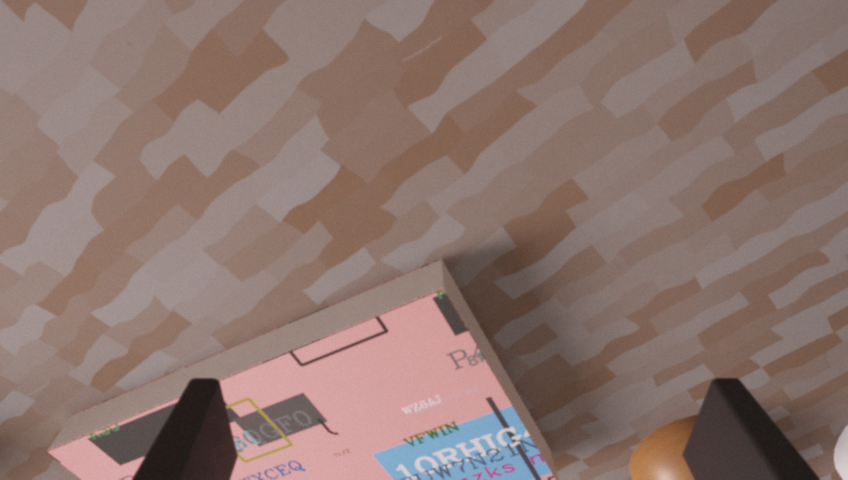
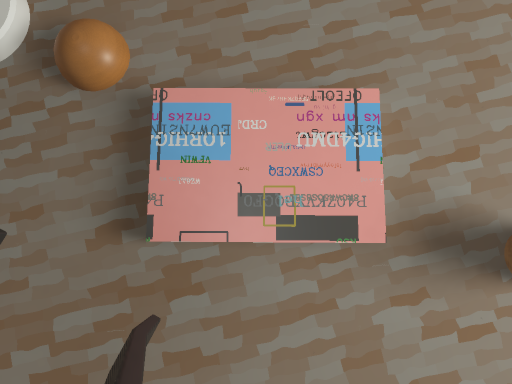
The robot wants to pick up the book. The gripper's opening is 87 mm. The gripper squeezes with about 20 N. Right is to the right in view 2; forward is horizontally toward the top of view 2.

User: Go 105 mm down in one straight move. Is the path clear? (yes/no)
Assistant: no
